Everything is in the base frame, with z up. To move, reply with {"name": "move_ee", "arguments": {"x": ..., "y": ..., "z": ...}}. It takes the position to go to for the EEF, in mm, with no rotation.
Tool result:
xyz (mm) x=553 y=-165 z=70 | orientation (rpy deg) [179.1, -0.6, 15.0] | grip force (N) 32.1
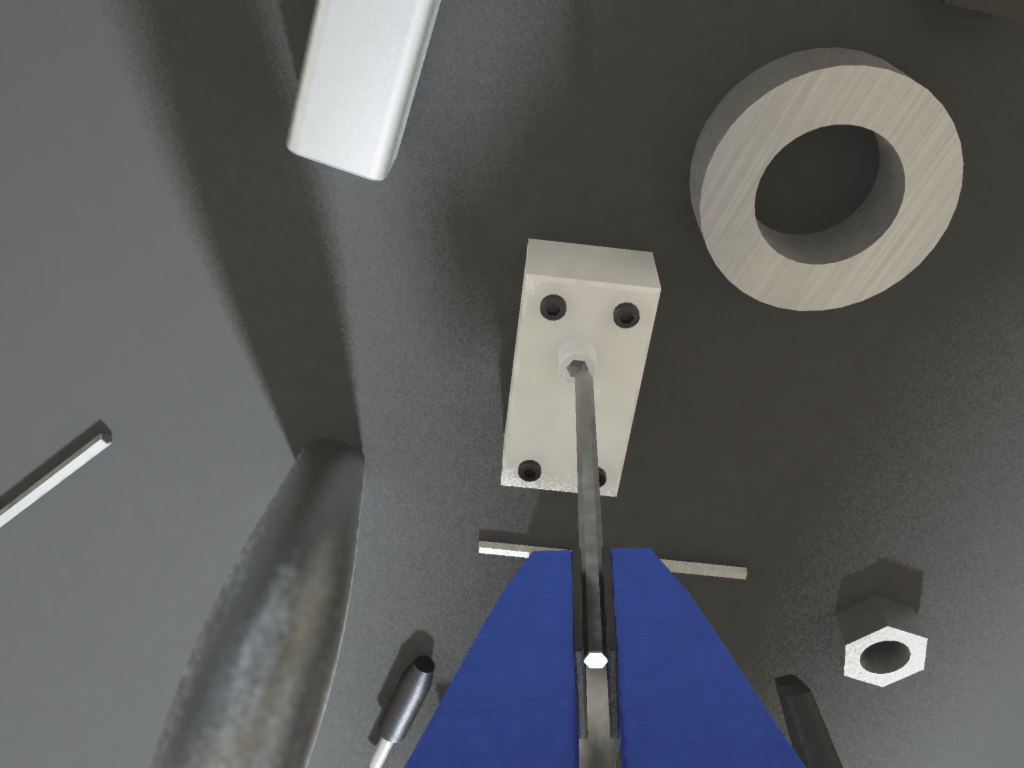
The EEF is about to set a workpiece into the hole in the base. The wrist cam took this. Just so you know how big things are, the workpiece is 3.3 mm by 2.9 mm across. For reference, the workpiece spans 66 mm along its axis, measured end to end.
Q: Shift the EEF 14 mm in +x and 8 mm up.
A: {"name": "move_ee", "arguments": {"x": 567, "y": -165, "z": 78}}
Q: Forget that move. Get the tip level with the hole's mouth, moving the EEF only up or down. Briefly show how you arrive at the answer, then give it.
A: Now at x=553 y=-165 z=70
Move by x=0 y=0 z=-1
x: 553 + 0 = 553
y: -165 + 0 = -165
z: 70 - 1 = 69
Answer: {"name": "move_ee", "arguments": {"x": 553, "y": -165, "z": 69}}
